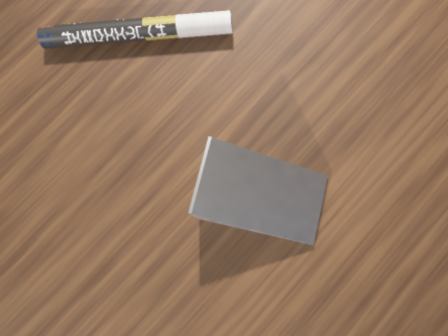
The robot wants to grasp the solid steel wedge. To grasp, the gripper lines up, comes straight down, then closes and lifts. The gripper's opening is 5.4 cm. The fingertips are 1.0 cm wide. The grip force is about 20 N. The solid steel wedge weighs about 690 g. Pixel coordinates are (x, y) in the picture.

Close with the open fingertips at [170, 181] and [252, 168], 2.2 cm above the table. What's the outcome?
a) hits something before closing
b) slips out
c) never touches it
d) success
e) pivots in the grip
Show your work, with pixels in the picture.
Way in: a finger hits the solid steel wedge at [251, 160].
Answer: a
